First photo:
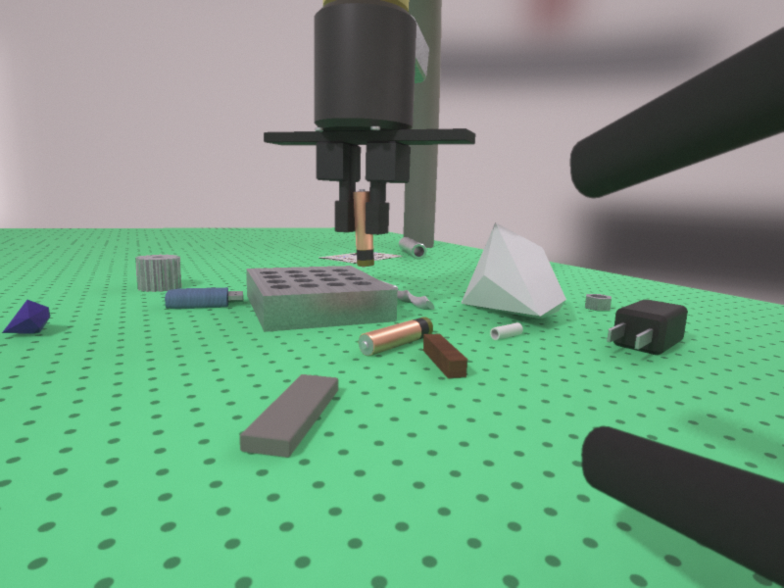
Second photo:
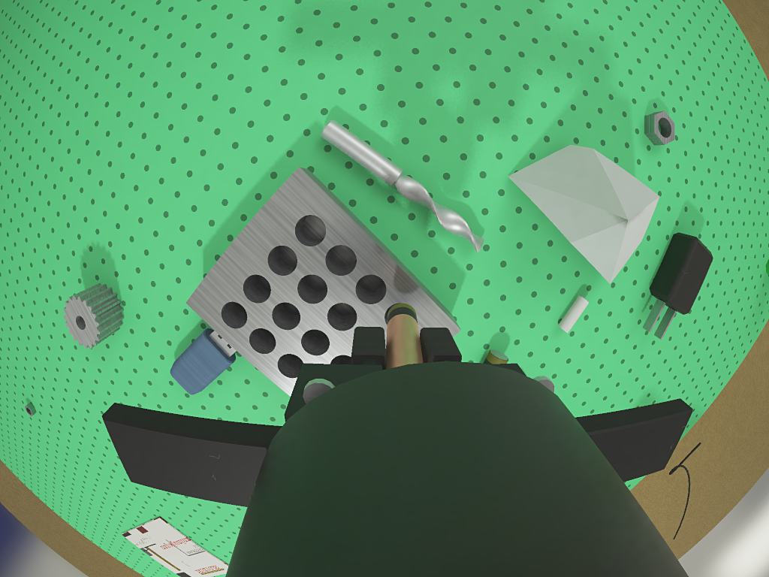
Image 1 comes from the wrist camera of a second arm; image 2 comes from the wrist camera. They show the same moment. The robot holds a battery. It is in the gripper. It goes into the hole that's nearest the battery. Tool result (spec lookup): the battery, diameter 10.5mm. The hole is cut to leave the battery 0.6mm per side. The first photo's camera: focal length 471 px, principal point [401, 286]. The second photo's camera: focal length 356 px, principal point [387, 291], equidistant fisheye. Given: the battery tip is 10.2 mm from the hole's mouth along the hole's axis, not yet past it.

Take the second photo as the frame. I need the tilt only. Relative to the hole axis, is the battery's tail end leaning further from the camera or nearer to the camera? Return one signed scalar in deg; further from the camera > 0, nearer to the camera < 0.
2
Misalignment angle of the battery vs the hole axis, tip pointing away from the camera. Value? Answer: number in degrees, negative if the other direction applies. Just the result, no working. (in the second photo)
-2
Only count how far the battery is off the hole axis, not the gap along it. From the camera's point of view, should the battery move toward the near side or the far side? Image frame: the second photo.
Toward the far side.
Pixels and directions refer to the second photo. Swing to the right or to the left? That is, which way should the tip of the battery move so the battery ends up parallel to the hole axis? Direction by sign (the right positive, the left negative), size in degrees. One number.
-4
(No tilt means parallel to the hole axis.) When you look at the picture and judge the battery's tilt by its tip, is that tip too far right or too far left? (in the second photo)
The tip is too far right.
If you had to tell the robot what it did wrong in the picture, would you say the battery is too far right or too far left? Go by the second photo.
I'd say it's too far right.
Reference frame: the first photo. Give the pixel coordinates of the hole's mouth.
[362, 283]
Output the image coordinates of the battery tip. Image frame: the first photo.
[365, 265]
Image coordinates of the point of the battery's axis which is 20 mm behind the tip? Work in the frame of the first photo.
[364, 232]
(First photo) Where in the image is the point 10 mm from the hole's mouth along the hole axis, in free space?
[362, 266]
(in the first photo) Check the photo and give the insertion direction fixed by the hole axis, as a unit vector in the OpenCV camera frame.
[-0.04, 0.98, 0.19]
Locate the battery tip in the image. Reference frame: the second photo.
[402, 316]
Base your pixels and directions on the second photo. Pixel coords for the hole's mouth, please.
[399, 317]
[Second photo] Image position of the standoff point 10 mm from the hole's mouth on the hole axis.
[401, 327]
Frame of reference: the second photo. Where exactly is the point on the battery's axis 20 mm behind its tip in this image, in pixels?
[403, 342]
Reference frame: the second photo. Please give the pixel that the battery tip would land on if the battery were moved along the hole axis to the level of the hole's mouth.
[399, 306]
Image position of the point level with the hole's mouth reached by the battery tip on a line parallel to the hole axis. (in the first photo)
[365, 282]
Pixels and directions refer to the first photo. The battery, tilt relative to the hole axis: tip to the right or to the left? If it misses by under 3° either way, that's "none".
Right
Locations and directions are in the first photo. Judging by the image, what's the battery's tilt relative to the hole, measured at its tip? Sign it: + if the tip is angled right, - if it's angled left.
4°
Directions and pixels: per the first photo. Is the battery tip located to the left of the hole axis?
No
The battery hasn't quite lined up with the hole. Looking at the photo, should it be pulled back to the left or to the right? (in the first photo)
It should be pulled back to the left.
